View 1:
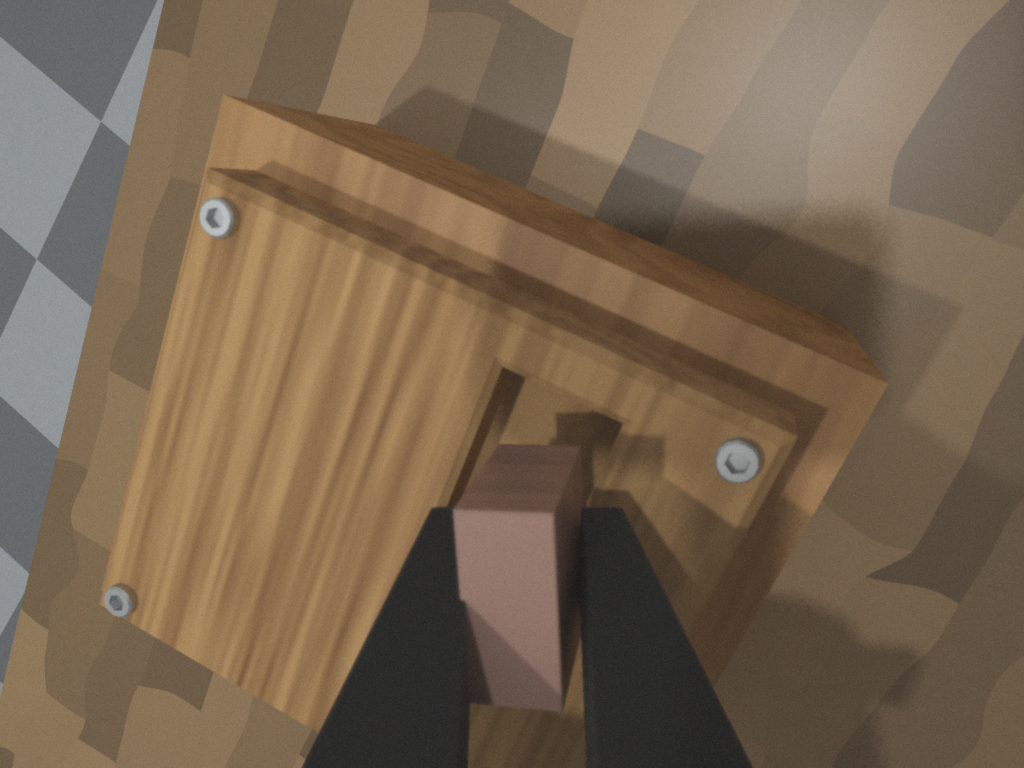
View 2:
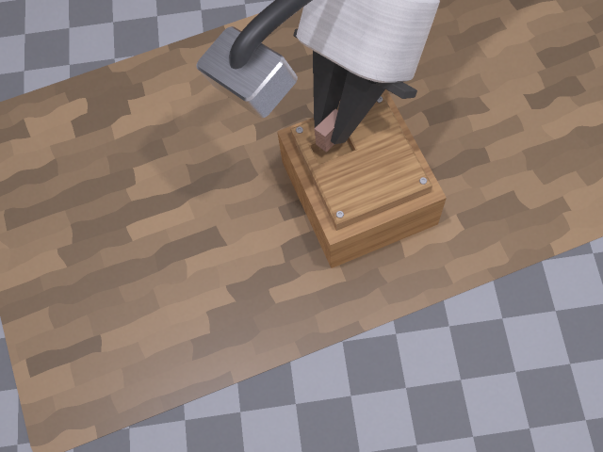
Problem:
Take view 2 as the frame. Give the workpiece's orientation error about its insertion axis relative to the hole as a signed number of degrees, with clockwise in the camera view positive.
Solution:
-25°

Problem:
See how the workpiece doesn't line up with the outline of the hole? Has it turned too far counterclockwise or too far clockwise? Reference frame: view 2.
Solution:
counterclockwise

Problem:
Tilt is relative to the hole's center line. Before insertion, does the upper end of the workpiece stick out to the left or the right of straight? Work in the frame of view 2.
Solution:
left

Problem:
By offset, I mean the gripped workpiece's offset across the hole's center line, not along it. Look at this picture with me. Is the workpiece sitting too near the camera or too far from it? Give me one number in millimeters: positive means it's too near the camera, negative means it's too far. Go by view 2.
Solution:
-5.5 mm

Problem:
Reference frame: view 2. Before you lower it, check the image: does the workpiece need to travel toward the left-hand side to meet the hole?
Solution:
No

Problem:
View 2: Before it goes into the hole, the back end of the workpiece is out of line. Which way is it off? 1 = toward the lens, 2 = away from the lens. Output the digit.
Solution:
2

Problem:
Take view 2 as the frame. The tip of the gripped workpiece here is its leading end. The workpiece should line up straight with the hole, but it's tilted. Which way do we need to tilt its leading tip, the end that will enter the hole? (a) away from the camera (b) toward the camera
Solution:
a
